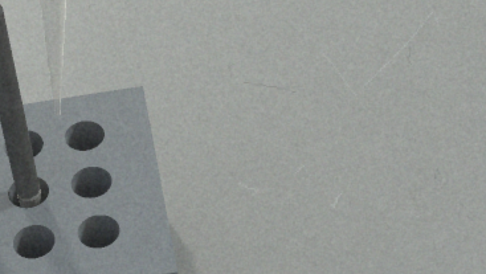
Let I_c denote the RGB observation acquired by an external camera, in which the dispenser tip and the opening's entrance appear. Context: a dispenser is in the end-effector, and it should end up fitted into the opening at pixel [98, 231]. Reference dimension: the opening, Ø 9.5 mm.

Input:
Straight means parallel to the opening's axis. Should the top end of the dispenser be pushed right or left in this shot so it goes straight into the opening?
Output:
Left.

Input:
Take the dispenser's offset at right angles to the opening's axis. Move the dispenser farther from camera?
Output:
No

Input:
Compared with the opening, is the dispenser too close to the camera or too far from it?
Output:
Too far

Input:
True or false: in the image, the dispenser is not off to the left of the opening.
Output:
False

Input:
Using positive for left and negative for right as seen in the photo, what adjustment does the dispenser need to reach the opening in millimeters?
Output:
-4.4 mm

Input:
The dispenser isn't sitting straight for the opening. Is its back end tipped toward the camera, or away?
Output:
Toward

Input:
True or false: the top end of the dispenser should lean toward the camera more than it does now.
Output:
False
